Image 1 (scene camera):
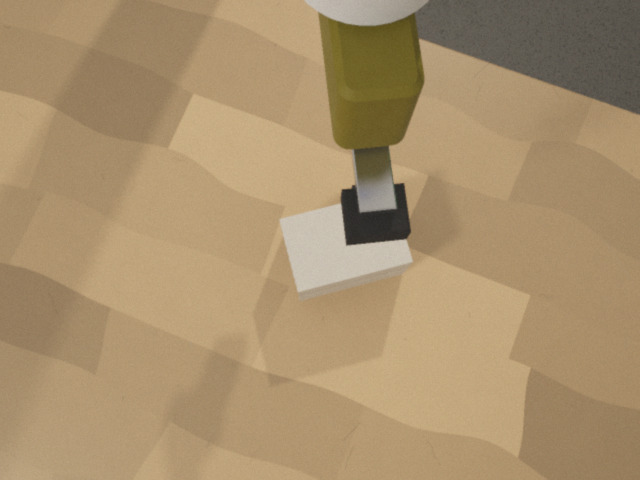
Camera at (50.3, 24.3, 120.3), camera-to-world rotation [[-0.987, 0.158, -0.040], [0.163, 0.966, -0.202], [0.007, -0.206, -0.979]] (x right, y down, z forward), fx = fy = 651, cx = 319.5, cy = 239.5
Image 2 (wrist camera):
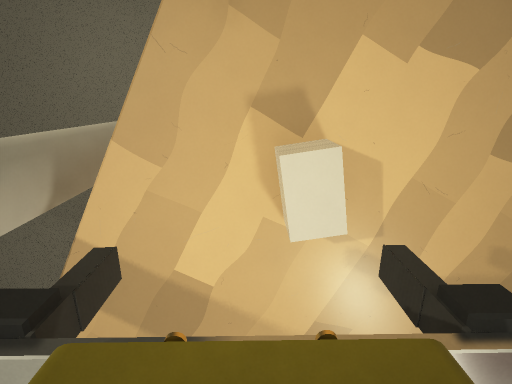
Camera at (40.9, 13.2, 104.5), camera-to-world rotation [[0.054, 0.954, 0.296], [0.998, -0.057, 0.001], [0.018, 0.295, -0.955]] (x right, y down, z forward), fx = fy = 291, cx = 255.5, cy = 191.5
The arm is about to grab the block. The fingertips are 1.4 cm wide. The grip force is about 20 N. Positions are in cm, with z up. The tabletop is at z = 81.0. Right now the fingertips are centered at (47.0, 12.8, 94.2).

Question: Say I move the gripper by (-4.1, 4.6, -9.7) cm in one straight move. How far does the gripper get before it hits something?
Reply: All the way
